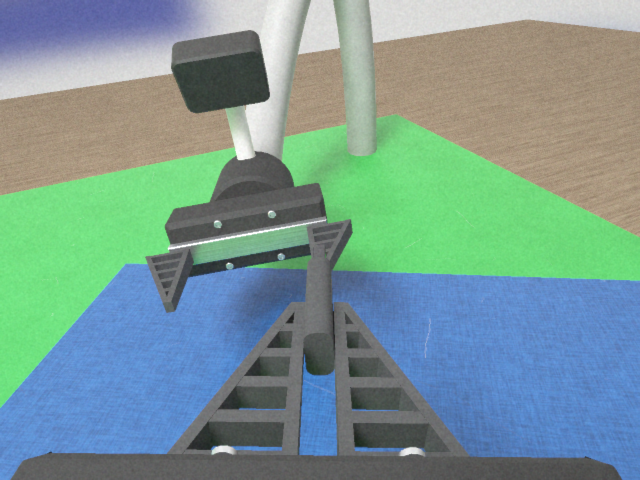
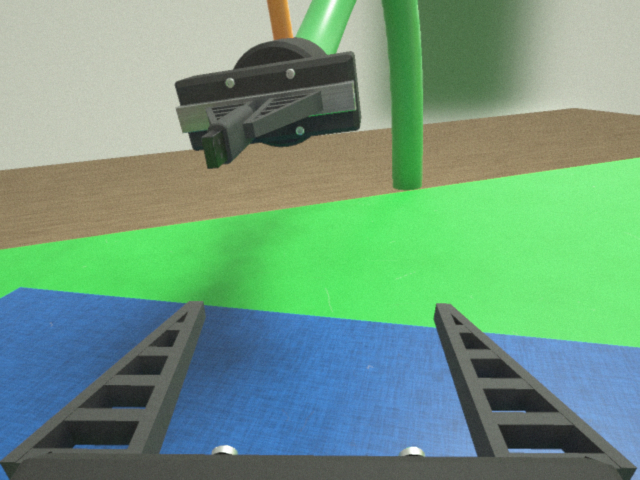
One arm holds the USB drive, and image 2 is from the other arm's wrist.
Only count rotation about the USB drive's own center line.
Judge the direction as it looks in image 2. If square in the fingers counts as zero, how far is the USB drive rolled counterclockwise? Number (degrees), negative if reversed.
-4

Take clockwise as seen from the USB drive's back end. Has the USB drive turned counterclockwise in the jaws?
yes

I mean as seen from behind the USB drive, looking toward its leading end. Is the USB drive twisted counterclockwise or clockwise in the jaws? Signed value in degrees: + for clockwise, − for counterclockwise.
-4
